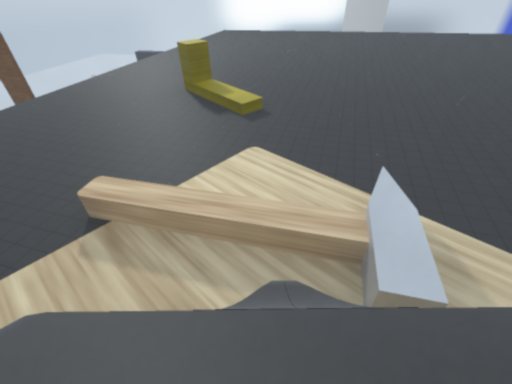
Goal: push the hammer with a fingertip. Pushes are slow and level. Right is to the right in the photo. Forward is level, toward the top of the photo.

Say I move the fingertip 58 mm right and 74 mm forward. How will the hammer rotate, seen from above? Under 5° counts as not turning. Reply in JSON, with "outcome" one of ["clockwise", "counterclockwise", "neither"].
{"outcome": "clockwise"}

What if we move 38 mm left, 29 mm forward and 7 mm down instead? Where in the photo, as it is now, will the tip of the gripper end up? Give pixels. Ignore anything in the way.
[209, 245]

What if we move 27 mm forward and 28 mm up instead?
[281, 198]
